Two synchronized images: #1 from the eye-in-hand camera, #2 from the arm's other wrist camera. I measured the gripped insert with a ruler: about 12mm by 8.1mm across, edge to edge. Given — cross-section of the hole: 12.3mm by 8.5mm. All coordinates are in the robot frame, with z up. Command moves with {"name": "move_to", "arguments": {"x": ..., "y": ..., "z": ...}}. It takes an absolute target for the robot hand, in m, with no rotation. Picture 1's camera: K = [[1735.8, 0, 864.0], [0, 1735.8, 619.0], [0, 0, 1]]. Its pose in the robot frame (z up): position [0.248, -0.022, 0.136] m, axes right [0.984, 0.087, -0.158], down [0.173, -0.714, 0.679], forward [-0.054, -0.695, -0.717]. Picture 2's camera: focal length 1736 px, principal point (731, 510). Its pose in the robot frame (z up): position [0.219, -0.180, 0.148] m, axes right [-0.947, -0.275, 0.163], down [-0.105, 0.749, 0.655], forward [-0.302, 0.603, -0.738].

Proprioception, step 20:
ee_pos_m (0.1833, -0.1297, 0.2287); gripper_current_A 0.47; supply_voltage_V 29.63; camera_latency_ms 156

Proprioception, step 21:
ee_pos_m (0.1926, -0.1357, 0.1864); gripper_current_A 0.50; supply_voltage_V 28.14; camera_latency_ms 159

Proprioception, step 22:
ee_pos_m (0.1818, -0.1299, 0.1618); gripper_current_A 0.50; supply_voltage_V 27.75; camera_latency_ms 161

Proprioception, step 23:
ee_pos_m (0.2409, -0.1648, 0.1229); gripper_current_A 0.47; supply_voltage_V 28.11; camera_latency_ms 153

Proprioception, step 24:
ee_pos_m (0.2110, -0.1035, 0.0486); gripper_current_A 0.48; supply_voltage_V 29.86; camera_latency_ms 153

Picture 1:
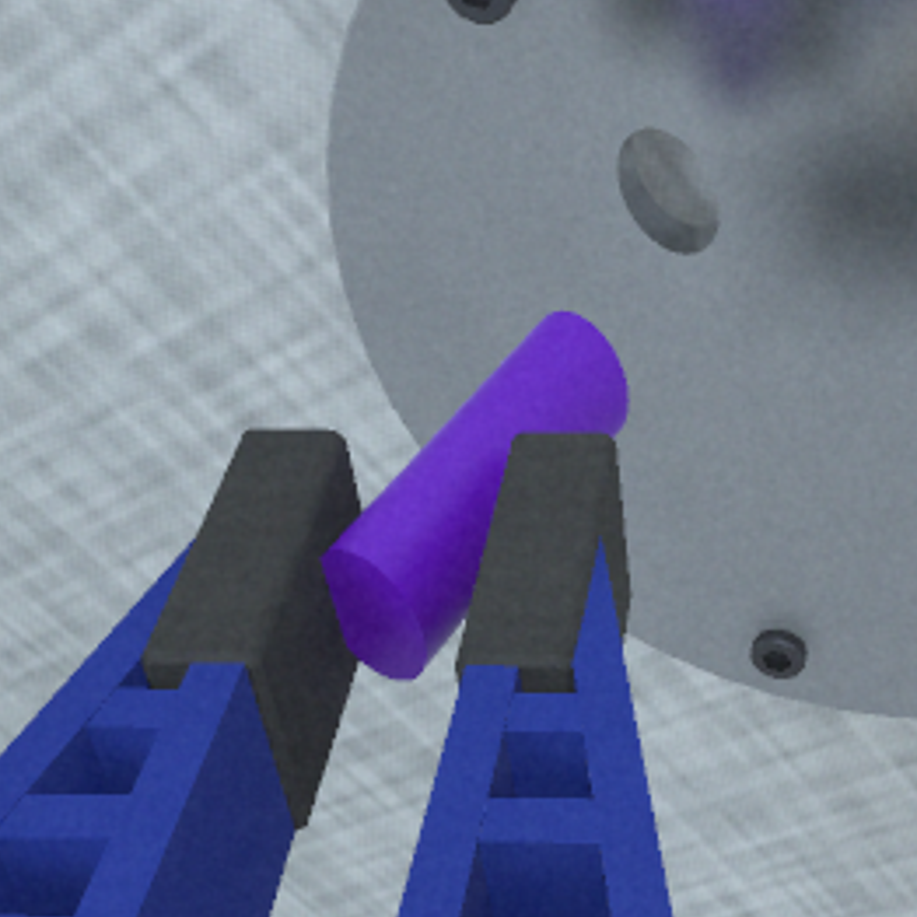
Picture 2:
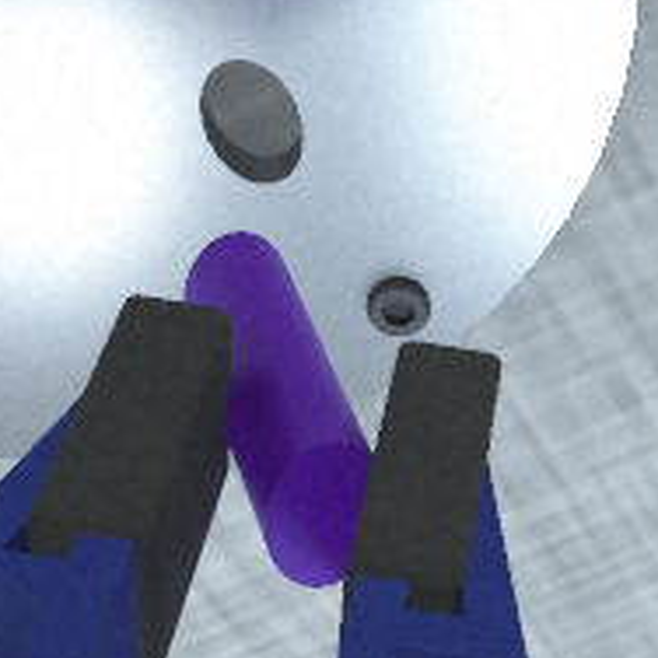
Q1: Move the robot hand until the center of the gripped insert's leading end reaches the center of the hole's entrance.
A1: {"name": "move_to", "arguments": {"x": 0.2110, "y": -0.1035, "z": 0.0210}}
